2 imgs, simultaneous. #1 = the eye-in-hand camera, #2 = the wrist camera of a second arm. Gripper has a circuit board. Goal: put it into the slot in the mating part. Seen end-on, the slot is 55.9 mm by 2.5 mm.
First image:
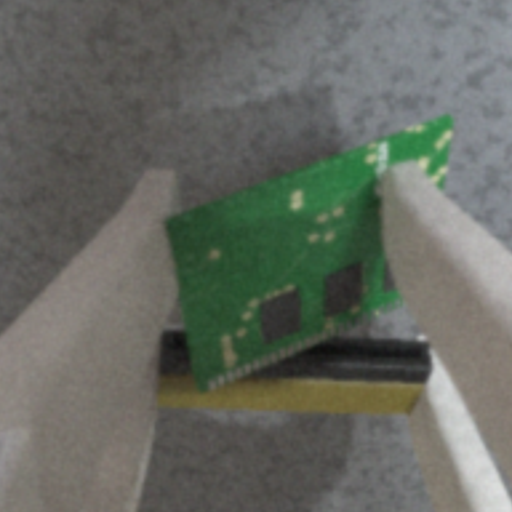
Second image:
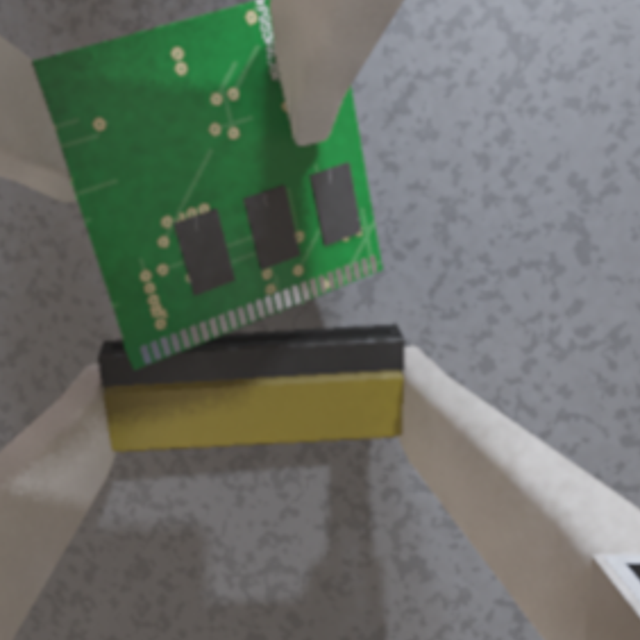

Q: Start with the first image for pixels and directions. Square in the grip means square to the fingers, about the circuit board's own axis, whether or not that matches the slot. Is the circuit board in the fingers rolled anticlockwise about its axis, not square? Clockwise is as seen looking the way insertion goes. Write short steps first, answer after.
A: Across its leading end, its midline runs from [201, 390] to [422, 294]
Square in the fingers, that would run from [193, 346] to [439, 334]
So it's rolled about 23° anticlockwise
Answer: Yes
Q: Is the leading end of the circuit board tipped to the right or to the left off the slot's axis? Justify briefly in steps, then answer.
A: Leading end at [316, 340]
50 mm back along its center line: [315, 189]
If it were straight, that would be at [364, 192]
The difference has a component of 47.8 px to the left
At about 5.68 px/mm, that's 47.8 / 5.68 = 8.4 mm
Its rear end leans asin(8.4 / 50) = 10° that way, so its leading end points to the right
Answer: Right
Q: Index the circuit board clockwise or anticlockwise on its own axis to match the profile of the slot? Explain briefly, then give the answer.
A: Across its leading end, its midline runs from [201, 390] to [422, 294]
Matched to the slot, that would run from [193, 346] to [439, 334]
So it's rolled about 23° anticlockwise
Answer: Clockwise
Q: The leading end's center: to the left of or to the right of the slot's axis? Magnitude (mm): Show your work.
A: Leading end at [316, 340], slot at [299, 348]
Gap along the axis ≈ 5.2 mm
Pushed straight in, it lands at [312, 352]
Its miss has a component of 14.1 px to the right
Scale that way ≈ 4.55 px/mm
Offset = 14.1 / 4.55 = 3.1 mm
Answer: Right, 3.1 mm
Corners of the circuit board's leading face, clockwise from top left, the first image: [200, 387], [420, 291], [424, 297], [203, 393]
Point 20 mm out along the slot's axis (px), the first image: [314, 298]
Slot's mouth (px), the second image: [249, 339]
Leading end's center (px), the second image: [263, 316]
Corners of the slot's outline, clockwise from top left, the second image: [112, 344], [388, 328], [391, 333], [110, 349]
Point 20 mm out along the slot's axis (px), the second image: [244, 244]
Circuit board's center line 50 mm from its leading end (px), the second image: [199, 56]
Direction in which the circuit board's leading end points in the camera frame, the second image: [0.24, 0.89, 0.38]
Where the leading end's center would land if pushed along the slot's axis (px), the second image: [264, 340]
